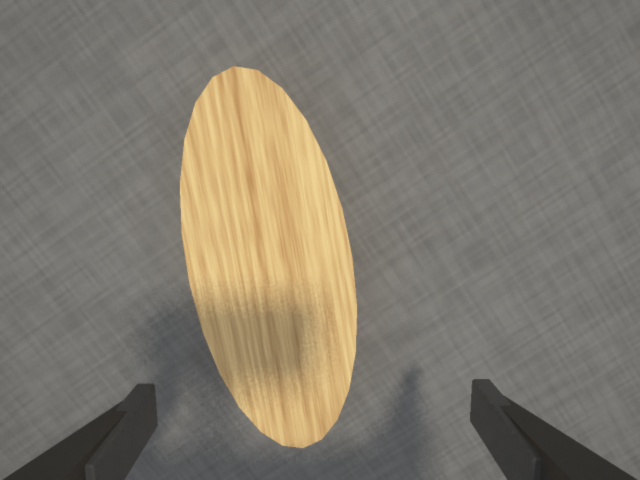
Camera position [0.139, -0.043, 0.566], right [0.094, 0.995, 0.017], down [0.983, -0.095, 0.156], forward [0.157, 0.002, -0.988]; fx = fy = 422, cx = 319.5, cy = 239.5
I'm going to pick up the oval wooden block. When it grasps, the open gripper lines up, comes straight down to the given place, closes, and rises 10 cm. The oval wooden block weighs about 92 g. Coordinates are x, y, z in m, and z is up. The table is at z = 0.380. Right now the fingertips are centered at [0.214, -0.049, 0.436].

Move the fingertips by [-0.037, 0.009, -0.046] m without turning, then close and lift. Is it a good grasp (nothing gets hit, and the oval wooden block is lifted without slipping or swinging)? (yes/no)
no
